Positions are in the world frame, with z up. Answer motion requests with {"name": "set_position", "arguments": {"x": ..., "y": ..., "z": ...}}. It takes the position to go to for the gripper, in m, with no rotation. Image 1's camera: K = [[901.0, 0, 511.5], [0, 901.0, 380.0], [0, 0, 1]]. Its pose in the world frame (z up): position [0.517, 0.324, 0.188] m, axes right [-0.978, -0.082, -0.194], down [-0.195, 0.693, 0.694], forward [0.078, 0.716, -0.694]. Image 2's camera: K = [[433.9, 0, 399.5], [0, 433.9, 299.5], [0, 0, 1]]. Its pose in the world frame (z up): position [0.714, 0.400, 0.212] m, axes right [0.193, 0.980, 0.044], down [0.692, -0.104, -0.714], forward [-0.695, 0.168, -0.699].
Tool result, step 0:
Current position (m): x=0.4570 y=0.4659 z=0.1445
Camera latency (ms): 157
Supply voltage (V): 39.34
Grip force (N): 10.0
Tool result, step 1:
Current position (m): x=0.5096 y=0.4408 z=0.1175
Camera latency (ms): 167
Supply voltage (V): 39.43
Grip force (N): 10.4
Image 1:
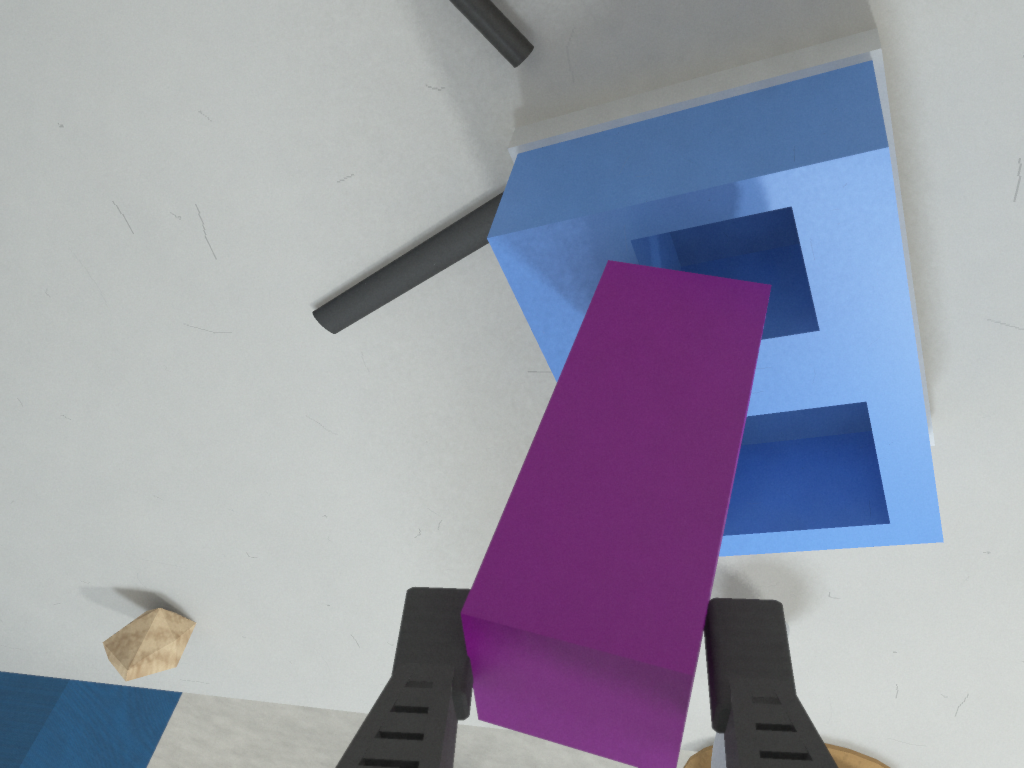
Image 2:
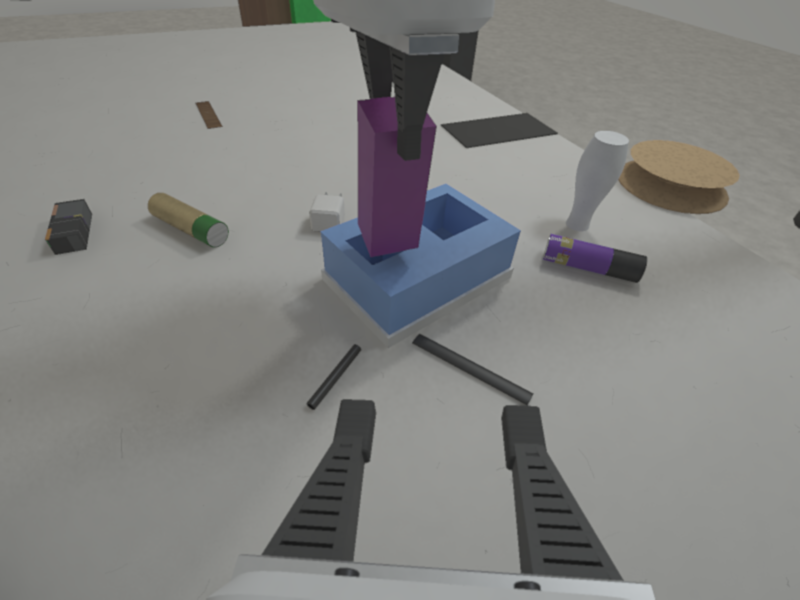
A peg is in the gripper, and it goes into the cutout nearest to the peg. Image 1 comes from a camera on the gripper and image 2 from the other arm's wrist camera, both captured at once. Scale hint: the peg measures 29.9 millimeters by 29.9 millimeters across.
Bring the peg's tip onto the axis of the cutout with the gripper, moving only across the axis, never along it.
{"name": "set_position", "arguments": {"x": 0.5022, "y": 0.4363, "z": 0.1175}}
